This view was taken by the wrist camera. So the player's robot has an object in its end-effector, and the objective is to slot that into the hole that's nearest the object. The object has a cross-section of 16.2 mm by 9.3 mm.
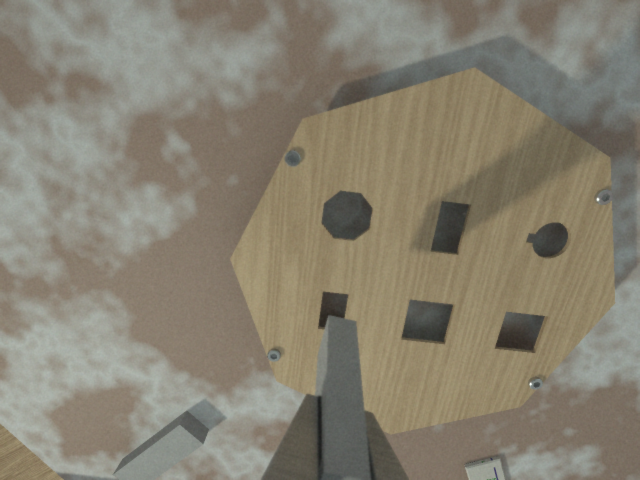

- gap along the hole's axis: 30.6 mm
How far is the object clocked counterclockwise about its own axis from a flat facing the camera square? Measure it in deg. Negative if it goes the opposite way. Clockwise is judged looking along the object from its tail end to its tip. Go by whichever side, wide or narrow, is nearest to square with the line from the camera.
-13.9
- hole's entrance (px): (333, 311)
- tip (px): (336, 337)
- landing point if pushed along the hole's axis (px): (333, 296)
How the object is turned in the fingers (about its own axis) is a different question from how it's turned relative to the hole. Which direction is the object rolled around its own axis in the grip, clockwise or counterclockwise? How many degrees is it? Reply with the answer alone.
counterclockwise, 6.7°
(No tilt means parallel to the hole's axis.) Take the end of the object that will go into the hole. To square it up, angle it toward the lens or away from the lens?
Away from the lens
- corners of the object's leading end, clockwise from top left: (328, 315), (356, 321), (344, 358), (317, 353)
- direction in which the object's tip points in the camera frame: [0.04, -0.38, 0.92]
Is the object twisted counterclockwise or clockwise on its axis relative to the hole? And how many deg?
clockwise, 5.9°
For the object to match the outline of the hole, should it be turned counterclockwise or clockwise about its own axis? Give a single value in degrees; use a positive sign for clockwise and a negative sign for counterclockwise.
-5.9
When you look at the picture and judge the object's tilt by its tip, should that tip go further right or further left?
The tip should go further left.
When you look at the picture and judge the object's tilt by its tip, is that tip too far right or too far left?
The tip is too far right.
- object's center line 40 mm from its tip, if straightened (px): (343, 437)
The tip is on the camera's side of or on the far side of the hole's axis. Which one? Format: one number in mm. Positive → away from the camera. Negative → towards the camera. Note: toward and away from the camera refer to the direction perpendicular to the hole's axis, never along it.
-7.2
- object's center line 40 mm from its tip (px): (337, 449)
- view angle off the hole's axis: 29.0°
